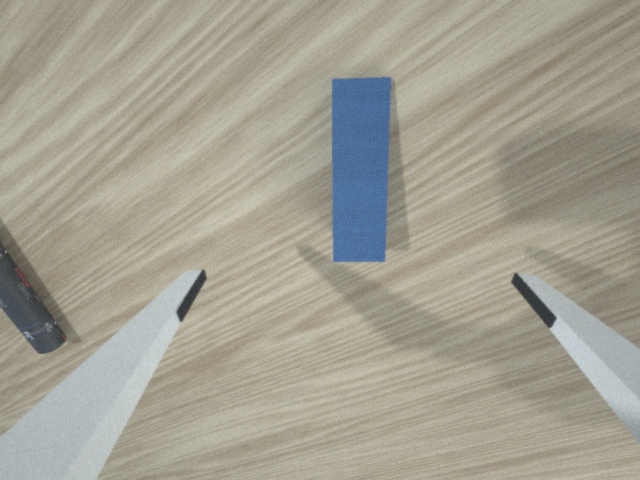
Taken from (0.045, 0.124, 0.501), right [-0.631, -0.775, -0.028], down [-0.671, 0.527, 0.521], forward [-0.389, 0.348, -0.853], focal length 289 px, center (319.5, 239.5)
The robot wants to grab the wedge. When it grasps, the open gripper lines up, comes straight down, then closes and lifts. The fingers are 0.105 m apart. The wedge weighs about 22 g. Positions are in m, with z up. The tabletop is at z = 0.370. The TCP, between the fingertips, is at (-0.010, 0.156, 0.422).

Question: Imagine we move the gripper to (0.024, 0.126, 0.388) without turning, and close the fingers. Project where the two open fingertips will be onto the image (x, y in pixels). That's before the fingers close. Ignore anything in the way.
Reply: (218, 121) and (508, 120)

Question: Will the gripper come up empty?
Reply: Yes.

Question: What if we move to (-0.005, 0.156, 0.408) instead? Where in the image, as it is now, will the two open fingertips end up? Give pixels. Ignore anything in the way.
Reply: (209, 242) and (486, 244)

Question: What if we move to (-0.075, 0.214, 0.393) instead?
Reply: (247, 360) and (426, 363)

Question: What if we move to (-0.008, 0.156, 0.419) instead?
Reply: (206, 265) and (505, 268)

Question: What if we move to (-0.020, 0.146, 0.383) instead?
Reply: (266, 225) and (495, 227)
